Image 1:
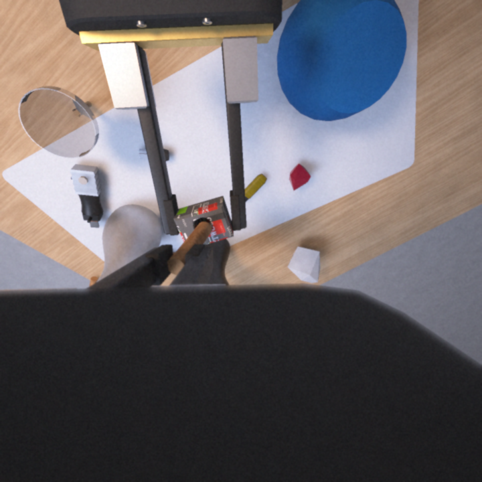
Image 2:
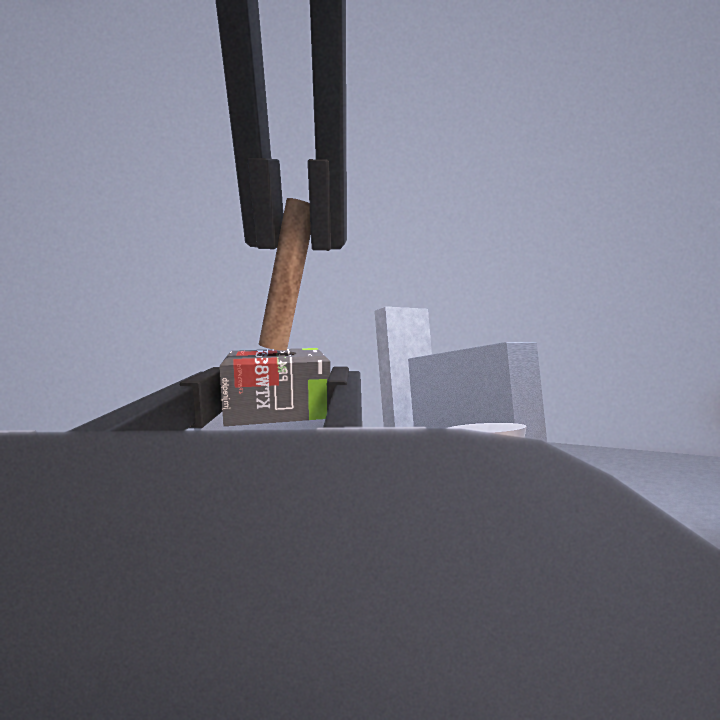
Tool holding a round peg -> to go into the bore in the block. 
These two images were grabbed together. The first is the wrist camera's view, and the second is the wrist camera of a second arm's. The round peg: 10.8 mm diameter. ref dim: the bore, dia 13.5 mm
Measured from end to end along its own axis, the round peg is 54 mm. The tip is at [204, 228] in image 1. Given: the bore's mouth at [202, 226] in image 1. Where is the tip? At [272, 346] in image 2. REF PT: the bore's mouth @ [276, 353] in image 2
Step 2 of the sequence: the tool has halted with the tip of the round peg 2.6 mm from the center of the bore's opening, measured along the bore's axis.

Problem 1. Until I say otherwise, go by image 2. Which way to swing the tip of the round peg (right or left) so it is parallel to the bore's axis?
Right
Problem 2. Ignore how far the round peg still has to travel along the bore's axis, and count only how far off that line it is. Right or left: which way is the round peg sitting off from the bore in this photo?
left
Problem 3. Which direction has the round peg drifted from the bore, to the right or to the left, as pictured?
It has drifted to the left.
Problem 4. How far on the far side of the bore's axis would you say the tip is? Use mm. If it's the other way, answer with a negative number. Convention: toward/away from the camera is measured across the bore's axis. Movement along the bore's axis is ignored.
1
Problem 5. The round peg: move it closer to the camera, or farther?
Closer
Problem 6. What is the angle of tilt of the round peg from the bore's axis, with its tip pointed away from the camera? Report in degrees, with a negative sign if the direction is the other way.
4
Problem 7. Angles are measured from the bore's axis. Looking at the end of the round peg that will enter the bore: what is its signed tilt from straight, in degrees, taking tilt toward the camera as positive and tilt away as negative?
-4°
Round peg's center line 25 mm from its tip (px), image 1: [193, 243]
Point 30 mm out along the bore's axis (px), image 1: [199, 244]
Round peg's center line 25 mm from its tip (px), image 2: [285, 282]
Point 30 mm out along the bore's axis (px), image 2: [273, 273]
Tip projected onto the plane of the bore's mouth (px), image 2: [273, 353]
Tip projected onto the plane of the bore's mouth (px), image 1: [205, 227]
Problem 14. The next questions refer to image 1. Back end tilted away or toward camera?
away
